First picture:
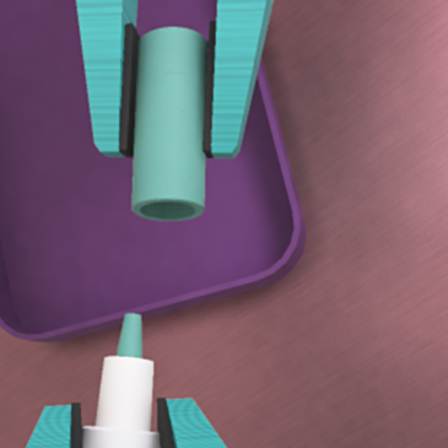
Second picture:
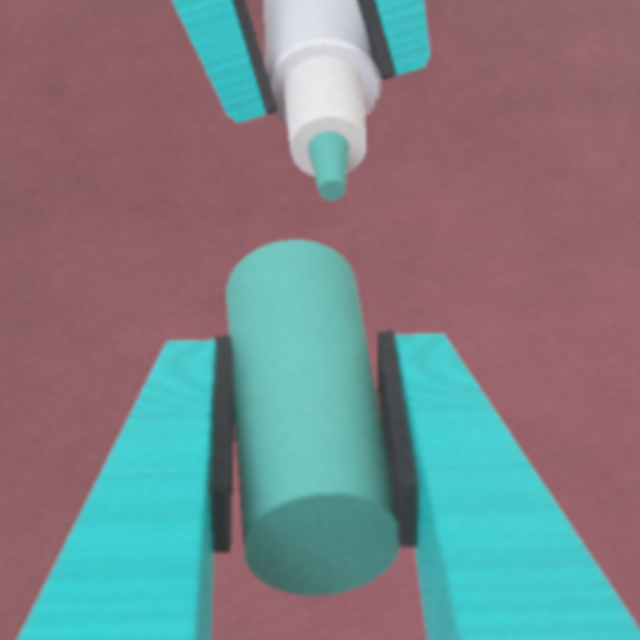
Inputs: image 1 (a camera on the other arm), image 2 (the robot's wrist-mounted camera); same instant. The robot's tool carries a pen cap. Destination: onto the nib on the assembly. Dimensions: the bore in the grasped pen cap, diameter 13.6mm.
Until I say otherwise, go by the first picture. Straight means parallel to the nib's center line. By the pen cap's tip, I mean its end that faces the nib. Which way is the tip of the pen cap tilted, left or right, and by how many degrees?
Right, 3 degrees
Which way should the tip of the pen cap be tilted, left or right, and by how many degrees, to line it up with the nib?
Left, 3 degrees
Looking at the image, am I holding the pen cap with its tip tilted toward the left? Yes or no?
No
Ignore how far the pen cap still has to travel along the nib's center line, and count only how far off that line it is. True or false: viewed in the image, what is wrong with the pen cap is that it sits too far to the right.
True
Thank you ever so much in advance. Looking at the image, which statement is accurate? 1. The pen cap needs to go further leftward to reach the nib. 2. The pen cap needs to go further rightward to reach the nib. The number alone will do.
1
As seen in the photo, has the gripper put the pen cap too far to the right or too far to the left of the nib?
It has put it too far to the right.
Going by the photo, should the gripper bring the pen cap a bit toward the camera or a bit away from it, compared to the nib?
A bit away from the camera, 4.1 mm.
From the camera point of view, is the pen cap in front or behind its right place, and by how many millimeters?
In front, 4.1 mm
